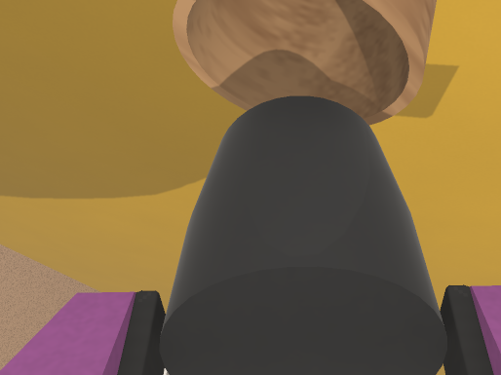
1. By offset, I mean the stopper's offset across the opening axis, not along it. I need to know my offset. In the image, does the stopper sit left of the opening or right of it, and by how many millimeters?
Right of it, 4 mm

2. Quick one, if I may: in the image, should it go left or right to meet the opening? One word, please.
left

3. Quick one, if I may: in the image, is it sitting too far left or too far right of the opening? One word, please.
right

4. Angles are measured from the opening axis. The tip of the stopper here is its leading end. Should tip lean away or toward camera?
toward

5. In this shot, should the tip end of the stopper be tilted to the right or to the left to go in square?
It should be tilted to the right.

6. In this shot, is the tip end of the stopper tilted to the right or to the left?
It's tilted to the left.

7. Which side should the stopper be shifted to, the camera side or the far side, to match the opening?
The camera side, 11 mm.

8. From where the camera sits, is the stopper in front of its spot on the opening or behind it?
behind
